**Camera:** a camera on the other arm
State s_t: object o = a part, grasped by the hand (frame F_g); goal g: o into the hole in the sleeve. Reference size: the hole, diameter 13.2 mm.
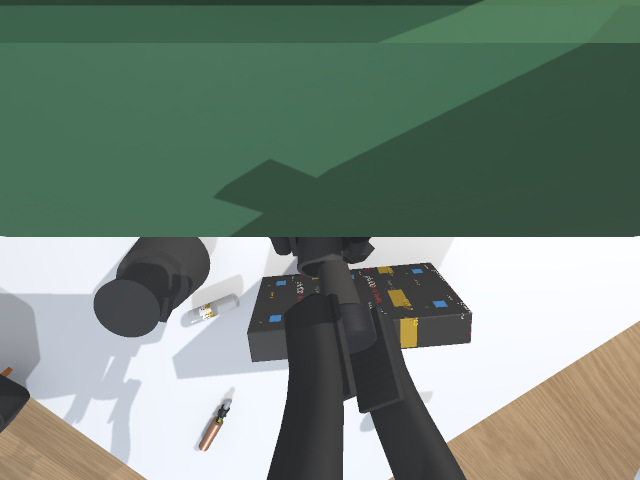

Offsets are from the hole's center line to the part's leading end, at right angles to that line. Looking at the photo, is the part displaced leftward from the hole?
No
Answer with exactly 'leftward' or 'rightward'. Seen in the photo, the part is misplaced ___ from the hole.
rightward
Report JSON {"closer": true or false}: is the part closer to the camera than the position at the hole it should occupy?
{"closer": true}
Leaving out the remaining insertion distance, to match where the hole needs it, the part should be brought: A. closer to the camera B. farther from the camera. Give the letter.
B
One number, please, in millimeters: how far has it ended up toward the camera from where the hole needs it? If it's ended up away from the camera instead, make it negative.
+4.3 mm
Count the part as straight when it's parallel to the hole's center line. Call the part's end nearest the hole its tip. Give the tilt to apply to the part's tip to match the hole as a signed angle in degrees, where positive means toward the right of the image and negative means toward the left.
+8°
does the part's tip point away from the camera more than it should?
yes
